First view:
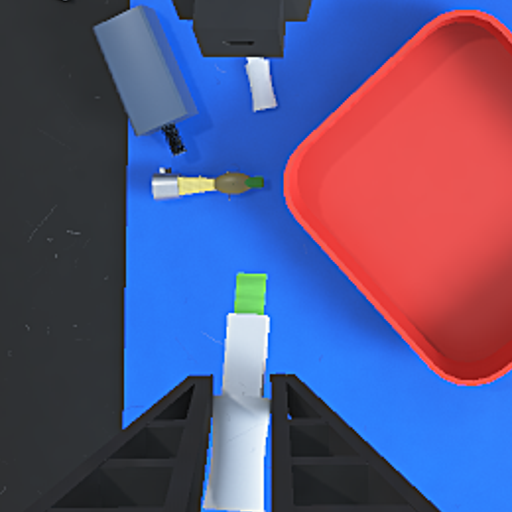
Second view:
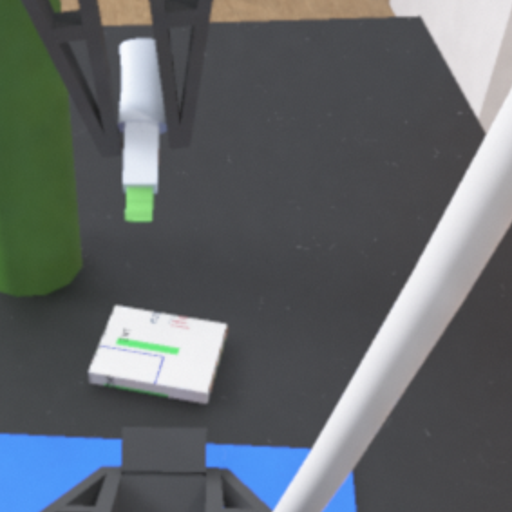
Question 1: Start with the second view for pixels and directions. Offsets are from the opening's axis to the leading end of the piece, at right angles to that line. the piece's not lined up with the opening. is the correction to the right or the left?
to the right

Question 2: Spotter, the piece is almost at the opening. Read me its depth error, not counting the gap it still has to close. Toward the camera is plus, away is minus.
+3 mm
